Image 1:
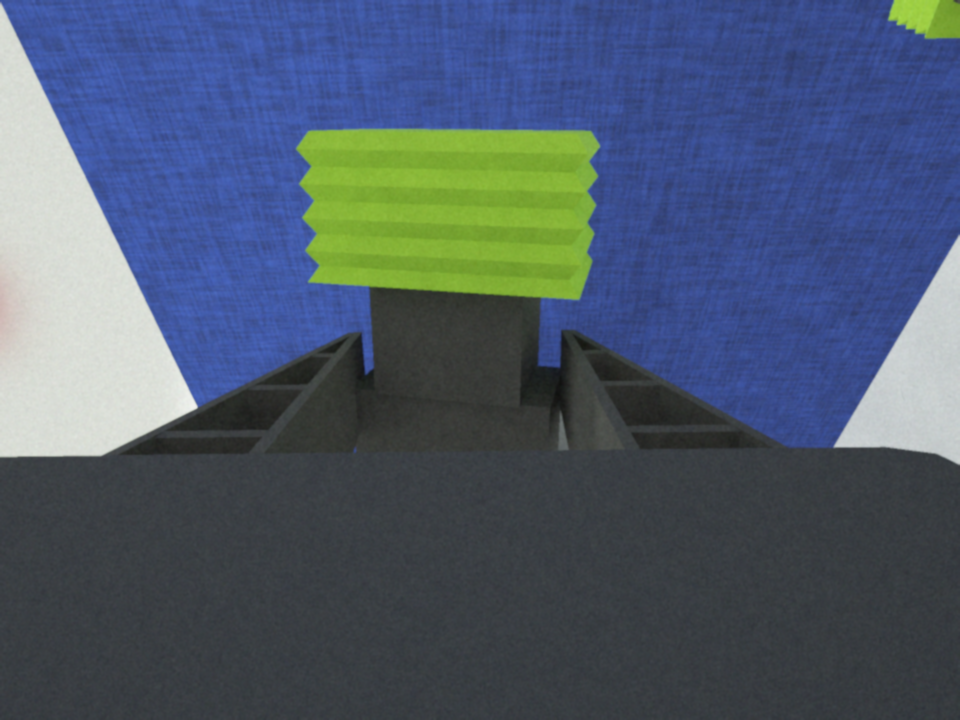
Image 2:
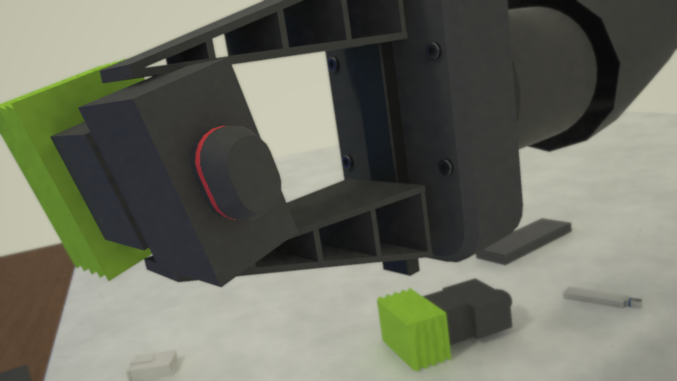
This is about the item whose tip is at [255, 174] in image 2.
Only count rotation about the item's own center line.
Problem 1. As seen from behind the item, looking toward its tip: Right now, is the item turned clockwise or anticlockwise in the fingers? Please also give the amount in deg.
13° clockwise
